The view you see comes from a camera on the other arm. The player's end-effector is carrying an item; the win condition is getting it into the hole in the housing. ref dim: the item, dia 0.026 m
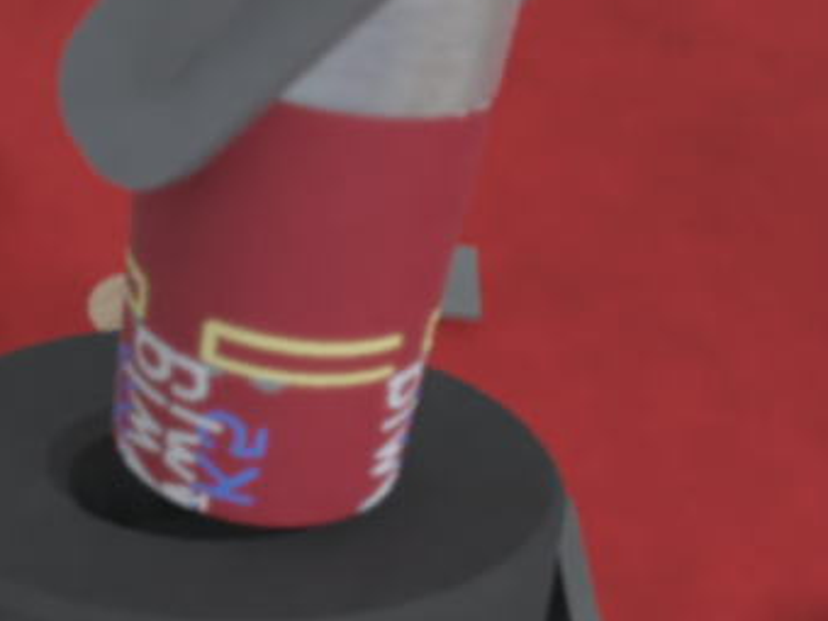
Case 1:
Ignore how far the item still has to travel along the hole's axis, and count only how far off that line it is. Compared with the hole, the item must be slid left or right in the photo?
Left
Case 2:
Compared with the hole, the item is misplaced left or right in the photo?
Right
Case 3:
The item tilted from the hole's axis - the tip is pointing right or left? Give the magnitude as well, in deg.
5° left
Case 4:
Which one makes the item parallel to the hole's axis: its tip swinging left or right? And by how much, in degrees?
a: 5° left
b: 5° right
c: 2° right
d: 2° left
b
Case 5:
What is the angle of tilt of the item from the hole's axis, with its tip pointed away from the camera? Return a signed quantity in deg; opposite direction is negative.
+9
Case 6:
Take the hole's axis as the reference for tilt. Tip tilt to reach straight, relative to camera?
9° toward the camera.
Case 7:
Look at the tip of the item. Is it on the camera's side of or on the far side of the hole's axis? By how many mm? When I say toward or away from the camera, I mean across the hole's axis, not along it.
3.3 mm to the camera's side
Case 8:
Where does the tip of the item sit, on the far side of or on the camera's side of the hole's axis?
Camera's side
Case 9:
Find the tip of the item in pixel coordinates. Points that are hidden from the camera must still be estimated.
(258, 438)
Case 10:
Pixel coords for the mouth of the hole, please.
(210, 459)
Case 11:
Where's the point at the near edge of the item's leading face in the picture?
(254, 527)
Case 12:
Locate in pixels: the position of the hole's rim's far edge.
(215, 402)
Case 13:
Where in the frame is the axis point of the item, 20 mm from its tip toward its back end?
(292, 236)
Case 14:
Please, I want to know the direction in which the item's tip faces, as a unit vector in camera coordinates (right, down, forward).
[-0.18, 0.77, 0.61]
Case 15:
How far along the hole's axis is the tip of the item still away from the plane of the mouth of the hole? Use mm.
4.1 mm
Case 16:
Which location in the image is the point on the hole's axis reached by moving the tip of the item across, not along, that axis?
(212, 420)
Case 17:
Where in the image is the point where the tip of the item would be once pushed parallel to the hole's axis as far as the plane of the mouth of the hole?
(256, 477)
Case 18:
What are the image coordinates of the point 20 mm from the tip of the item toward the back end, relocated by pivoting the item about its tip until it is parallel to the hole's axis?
(269, 219)
